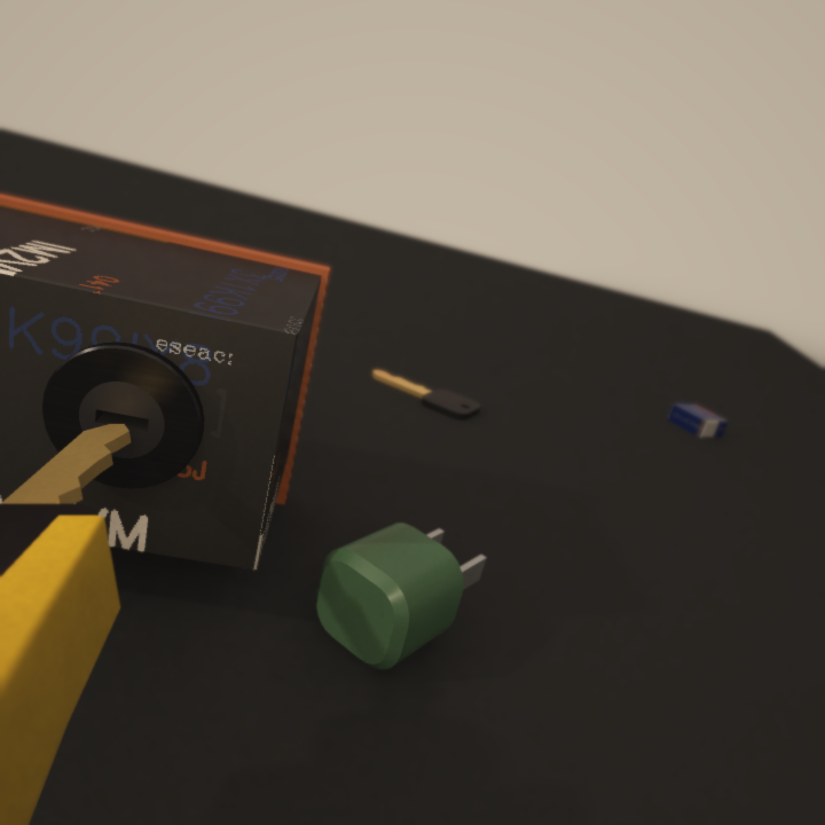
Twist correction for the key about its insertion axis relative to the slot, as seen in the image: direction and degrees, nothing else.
clockwise 13°

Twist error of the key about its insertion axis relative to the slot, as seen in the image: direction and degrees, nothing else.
counterclockwise 13°

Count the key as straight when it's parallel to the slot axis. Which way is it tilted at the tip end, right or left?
right

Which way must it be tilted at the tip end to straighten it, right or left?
left

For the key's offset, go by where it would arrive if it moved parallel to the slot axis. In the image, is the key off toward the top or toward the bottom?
Bottom

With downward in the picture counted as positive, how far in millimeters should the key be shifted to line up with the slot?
-0.9 mm

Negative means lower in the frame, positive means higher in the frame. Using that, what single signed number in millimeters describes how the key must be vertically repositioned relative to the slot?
+0.9 mm
